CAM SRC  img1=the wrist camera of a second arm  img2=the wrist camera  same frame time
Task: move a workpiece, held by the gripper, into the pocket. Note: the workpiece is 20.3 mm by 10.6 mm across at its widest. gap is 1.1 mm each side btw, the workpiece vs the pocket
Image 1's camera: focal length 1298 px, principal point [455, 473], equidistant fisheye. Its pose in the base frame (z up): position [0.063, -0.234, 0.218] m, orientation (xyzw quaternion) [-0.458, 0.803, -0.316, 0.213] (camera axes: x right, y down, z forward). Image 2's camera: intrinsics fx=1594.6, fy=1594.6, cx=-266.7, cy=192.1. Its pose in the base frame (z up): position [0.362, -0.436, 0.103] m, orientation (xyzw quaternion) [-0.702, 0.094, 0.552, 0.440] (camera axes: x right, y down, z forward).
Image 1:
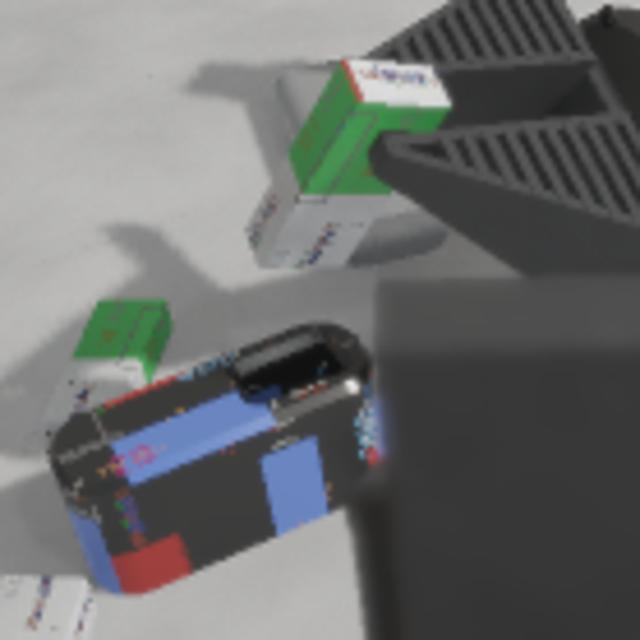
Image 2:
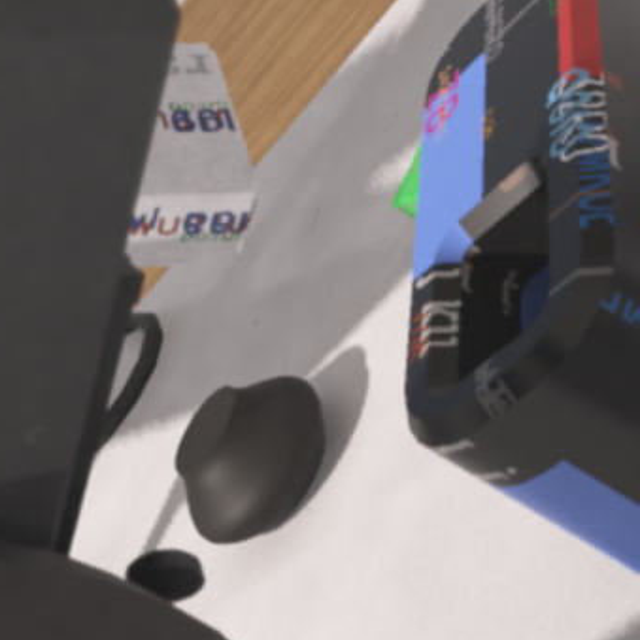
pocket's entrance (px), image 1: [288, 367]
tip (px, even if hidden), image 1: [292, 249]
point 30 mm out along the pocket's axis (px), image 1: [268, 256]
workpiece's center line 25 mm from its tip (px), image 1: [341, 170]
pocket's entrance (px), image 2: [487, 272]
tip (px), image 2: [227, 151]
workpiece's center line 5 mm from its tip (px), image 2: [175, 152]
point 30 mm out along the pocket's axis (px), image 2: [228, 116]
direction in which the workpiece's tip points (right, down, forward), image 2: [1.00, -0.02, -0.01]
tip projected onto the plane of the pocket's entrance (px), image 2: [487, 308]
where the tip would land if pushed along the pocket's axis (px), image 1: [310, 357]
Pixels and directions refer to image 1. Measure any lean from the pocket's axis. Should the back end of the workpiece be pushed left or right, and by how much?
Left, 28°
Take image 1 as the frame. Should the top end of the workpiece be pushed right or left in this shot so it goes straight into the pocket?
Left.
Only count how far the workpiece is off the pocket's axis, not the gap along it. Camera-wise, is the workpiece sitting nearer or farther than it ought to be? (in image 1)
farther
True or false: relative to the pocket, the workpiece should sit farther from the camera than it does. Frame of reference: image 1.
False
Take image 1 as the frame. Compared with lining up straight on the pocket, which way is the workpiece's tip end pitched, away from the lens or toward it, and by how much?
Away from the lens, 17°
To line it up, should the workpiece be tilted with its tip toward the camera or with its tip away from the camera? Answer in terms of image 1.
Tilt it 17° with its tip toward the camera.
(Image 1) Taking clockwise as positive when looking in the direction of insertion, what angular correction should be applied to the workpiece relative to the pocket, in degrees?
-3°
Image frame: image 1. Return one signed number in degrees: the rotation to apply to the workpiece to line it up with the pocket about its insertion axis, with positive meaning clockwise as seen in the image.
-3
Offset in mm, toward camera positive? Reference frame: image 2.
4.7 mm
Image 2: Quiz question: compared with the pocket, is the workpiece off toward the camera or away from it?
Toward it
